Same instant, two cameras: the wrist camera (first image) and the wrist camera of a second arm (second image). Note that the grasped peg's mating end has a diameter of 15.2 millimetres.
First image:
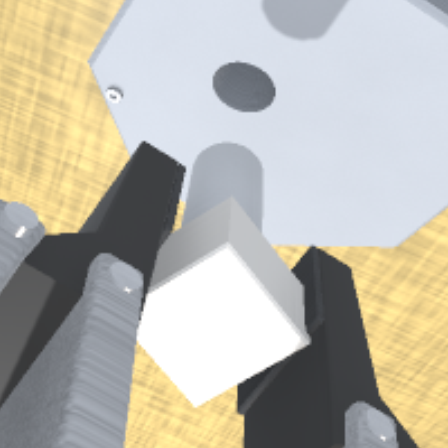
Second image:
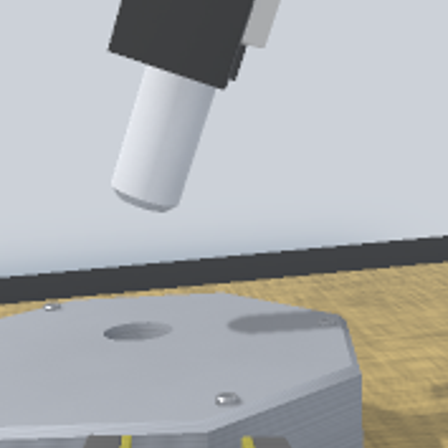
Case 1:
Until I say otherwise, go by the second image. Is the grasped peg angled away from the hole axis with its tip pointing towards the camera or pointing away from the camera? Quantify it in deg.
4 degrees away
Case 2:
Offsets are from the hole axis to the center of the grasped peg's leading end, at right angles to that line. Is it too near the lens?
Yes
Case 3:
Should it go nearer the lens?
No
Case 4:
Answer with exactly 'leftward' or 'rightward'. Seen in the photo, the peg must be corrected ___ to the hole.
leftward
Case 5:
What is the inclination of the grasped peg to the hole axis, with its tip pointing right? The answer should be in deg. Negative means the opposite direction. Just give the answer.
-22
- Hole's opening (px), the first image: [243, 87]
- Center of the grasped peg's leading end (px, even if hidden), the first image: [228, 170]
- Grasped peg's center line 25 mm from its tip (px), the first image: [221, 234]
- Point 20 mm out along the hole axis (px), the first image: [222, 144]
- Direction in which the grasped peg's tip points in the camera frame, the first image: [0.02, -0.32, 0.95]
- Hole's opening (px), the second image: [138, 331]
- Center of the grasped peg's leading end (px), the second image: [142, 203]
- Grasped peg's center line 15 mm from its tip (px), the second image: [163, 135]
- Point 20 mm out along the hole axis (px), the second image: [130, 243]
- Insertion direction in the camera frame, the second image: [0.08, 0.95, 0.30]
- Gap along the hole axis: 29.1 mm
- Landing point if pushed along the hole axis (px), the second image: [152, 333]
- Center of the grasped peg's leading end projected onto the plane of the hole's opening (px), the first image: [259, 84]
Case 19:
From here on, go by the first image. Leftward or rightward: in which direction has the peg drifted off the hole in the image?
Rightward
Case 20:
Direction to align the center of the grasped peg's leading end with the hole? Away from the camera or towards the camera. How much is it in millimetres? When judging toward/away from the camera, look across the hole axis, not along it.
2.7 mm away
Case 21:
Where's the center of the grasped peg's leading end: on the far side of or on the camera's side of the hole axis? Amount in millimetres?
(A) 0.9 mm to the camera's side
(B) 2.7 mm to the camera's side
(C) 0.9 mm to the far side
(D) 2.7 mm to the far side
B
